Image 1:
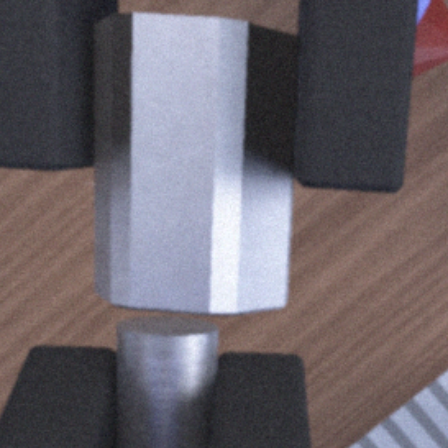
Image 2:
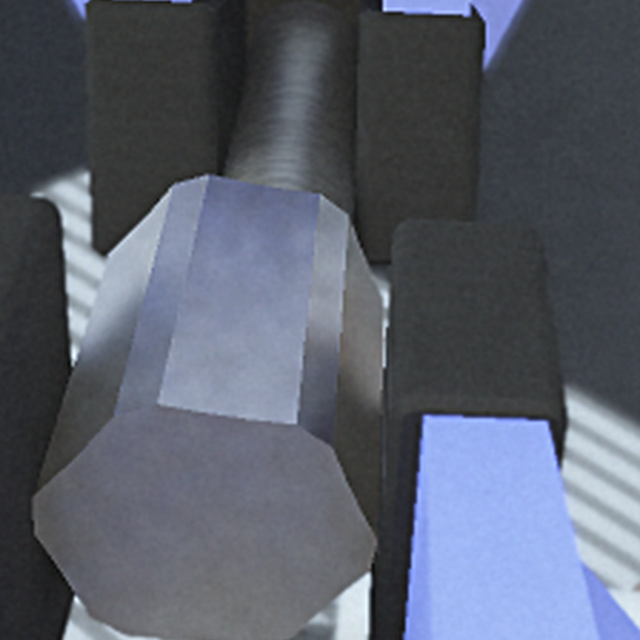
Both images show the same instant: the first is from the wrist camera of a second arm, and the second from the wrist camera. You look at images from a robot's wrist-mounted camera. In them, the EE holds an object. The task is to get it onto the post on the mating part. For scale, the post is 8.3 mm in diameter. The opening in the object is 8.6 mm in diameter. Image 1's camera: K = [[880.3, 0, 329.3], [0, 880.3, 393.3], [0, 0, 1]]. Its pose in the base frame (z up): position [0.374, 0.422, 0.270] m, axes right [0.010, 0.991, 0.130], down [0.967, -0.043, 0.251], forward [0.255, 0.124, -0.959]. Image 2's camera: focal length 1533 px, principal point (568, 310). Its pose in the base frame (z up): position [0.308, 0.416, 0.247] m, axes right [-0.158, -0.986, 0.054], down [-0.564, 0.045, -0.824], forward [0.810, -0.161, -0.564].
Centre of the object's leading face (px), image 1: (191, 300)
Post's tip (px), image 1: (168, 325)
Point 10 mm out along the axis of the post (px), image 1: (170, 202)
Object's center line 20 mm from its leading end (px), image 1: (198, 46)
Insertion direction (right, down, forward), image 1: [-0.07, 0.96, 0.27]
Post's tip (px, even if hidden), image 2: (280, 253)
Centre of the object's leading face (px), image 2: (246, 289)
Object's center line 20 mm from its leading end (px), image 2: (209, 520)
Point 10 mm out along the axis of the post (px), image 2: (267, 348)
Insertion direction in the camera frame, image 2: [-0.09, -0.55, 0.83]
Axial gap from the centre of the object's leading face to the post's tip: 2 mm
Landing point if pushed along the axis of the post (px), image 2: (249, 271)
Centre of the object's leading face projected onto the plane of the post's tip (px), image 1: (190, 323)
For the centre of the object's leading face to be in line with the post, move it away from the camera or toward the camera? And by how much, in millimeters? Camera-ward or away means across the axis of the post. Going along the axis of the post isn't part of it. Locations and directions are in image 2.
Toward, 2 mm
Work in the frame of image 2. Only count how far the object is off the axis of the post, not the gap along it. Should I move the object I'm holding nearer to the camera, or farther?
I should move it nearer.
